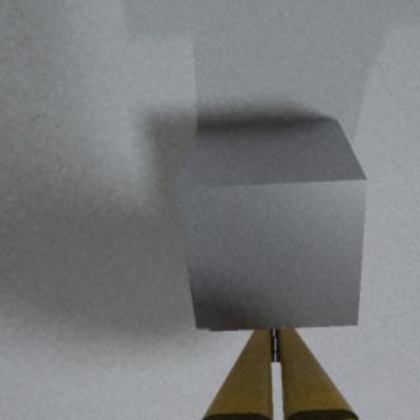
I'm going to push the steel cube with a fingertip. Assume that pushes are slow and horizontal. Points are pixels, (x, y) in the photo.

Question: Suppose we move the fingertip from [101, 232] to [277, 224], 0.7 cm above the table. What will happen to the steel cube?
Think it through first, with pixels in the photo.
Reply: In the photo, it goes mostly right.
The center of mass is at [271, 218]. Projected to the push's height, it's at [270, 194].
The push's line passes below the center of mass.
Pushing right, below the center of mass, turns it counterclockwise.
Answer: It slides, and turns counterclockwise by about 20° (seen from above).
